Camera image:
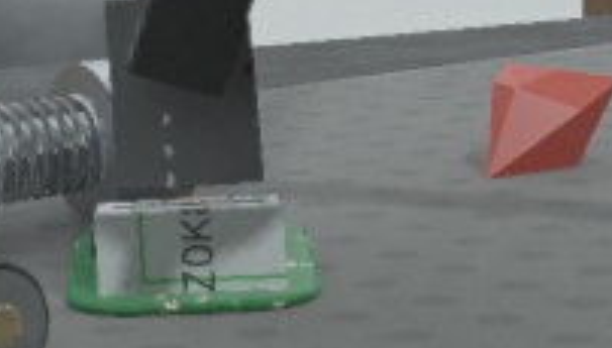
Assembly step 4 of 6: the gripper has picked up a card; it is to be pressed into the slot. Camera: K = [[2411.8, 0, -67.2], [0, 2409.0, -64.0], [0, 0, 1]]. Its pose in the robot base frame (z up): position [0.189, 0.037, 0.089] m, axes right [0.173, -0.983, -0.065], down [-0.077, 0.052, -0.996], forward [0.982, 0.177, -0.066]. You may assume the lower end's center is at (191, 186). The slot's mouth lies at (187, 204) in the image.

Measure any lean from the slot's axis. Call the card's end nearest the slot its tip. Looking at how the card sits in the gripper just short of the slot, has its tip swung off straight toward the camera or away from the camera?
Its tip has swung 17° toward the camera.
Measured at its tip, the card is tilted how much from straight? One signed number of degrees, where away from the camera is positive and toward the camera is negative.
-17°
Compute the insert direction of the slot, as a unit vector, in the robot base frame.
[0.00, 0.00, -1.00]
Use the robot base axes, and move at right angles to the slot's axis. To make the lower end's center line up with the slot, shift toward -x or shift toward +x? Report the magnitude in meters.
Hard to tell from this view: somewhere between 0.0040 m -x and 0.0070 m +x. A closer look or another angle would help.
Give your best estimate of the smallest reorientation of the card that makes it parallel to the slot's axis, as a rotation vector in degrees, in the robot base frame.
[3, -16, 0]
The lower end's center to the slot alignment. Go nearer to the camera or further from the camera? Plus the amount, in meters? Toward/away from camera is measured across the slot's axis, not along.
Unclear from this view: probably between 0.0070 m nearer and 0.0050 m further. A closer look or another angle would help.
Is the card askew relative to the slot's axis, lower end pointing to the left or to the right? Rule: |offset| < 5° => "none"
none
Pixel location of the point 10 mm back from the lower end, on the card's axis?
(186, 126)
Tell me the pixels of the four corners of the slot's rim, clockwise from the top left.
(113, 206), (262, 199), (263, 202), (113, 208)
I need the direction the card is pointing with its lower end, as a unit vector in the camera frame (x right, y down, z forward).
[0.06, 0.97, -0.22]
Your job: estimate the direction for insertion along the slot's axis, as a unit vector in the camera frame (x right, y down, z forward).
[0.06, 1.00, 0.07]
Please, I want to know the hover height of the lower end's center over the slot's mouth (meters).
0.0030 m
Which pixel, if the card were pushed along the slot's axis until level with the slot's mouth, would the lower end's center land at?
(192, 204)
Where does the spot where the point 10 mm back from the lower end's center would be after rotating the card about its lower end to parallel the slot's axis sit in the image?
(187, 126)
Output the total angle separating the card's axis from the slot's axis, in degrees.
17°
